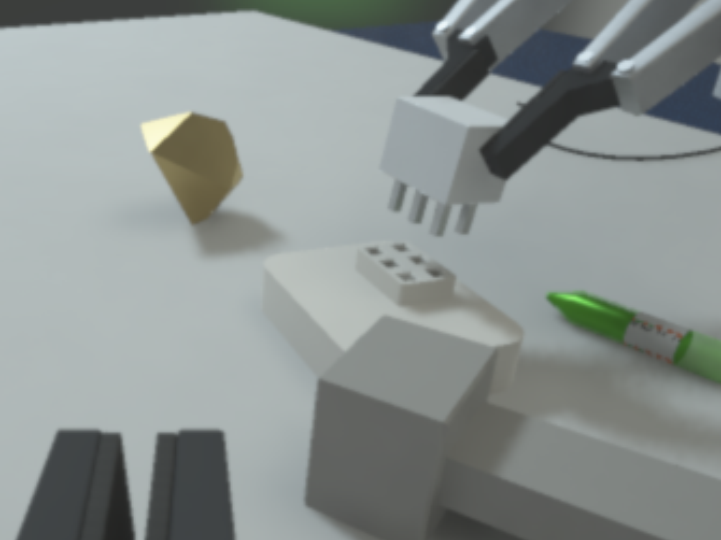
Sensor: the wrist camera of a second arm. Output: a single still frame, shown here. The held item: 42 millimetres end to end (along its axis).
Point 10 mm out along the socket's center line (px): (409,237)
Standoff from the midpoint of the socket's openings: 0.0157 m
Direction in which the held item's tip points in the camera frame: [-0.11, 0.87, 0.47]
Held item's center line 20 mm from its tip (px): (441,169)
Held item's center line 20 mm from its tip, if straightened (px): (435,169)
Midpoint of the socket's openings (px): (405,261)
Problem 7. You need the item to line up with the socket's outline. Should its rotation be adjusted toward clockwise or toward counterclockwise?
It should be adjusted toward clockwise.
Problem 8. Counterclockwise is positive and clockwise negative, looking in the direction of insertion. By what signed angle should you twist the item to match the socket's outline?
-8°
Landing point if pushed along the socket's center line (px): (420,259)
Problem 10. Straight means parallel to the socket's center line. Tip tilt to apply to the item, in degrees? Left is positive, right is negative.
-6°
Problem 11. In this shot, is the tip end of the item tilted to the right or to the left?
It's tilted to the left.
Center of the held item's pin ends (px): (426,221)
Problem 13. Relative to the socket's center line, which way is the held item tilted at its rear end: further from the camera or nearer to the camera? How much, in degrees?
2° further
